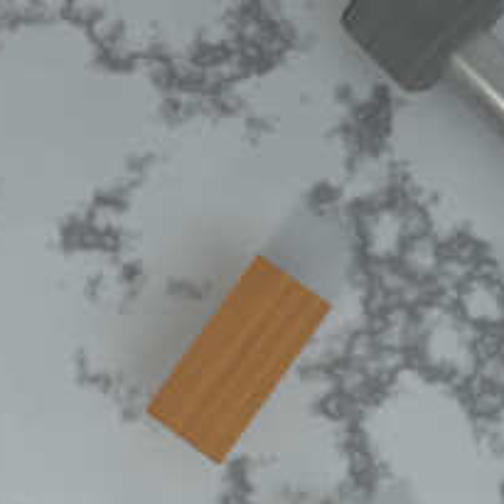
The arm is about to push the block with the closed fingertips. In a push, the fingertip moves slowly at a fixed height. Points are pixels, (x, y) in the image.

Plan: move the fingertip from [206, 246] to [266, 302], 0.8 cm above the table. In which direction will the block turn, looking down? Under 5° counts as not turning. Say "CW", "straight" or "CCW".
CW
